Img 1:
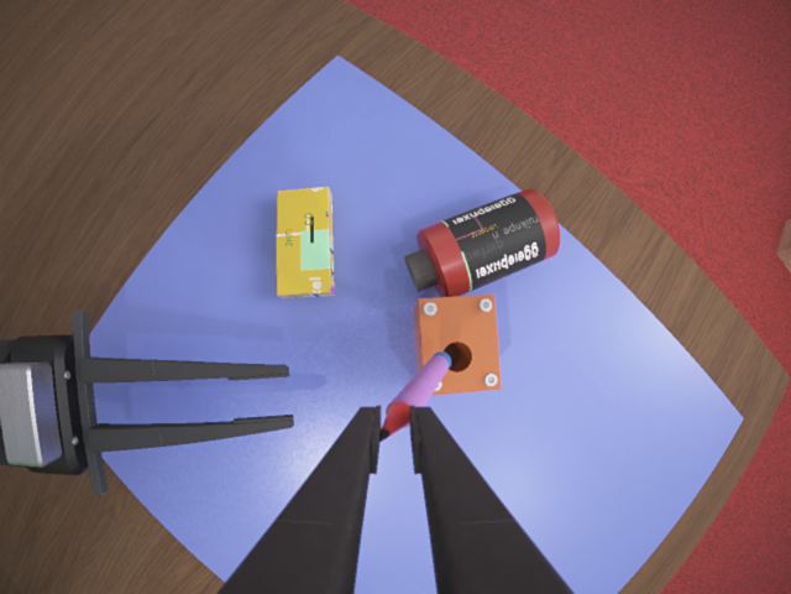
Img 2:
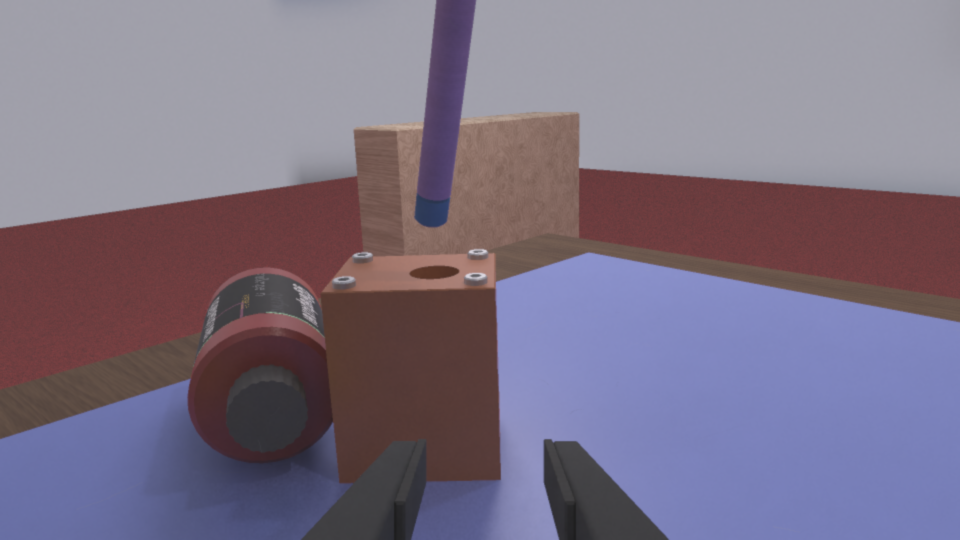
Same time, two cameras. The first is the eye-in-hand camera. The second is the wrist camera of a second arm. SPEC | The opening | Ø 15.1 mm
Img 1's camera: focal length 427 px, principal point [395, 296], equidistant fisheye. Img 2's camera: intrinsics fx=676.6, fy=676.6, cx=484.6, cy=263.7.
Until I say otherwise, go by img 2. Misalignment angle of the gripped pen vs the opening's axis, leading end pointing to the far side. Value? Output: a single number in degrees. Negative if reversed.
18

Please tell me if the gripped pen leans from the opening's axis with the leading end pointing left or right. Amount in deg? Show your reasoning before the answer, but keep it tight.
Leading end at [430, 221]
50 mm back along its center line: [451, 39]
If it were straight, that would be at [420, 31]
The difference has a component of 29.8 px right
At about 4.02 px/mm, that's 29.8 / 4.02 = 7.4 mm
Its rear end leans asin(7.4 / 50) = 9° that way, so its leading end points left
Answer: left, 9°

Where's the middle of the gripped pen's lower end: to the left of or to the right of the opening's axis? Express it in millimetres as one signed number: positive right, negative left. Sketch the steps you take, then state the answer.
Leading end at [430, 221], opening at [434, 272]
Gap along the axis ≈ 17.5 mm
Pushed straight in, it lands at [433, 281]
Its miss has a component of 1.2 px left
Scale that way ≈ 3.43 px/mm
Offset = 1.2 / 3.43 = 0.3 mm
Answer: -0.3

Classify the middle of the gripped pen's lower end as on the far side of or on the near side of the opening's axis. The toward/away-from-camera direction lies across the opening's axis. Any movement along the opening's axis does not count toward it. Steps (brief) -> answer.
Leading end at [430, 221], opening at [434, 272]
Gap along the axis ≈ 17.5 mm
Pushed straight in, it lands at [433, 281]
Its miss has a component of 9.3 px to the near side
Scale that way ≈ 0.94 px/mm
Offset = 9.3 / 0.94 = 9.9 mm
Answer: near side
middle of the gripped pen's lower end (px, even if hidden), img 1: [441, 361]
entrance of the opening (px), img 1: [457, 357]
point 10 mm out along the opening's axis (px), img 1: [460, 357]
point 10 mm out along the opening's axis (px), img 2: [432, 239]
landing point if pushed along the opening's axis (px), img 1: [437, 359]

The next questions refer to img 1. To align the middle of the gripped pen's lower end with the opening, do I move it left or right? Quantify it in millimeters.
right, 9.8 mm

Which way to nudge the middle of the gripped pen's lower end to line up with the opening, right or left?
right
